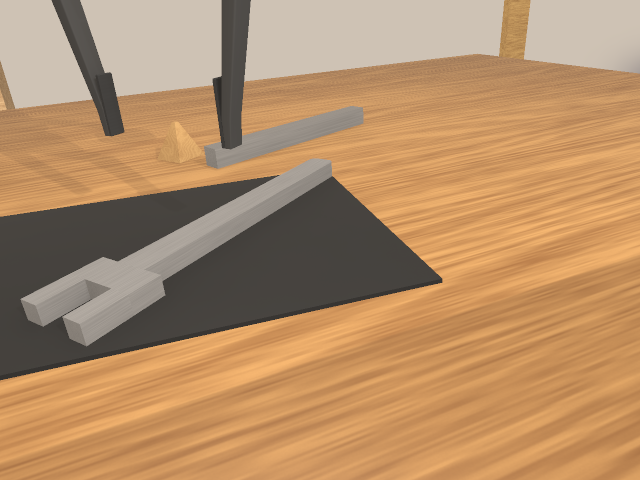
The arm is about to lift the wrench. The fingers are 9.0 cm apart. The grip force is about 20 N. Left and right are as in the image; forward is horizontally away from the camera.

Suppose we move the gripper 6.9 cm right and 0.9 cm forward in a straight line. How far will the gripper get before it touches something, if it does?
All the way
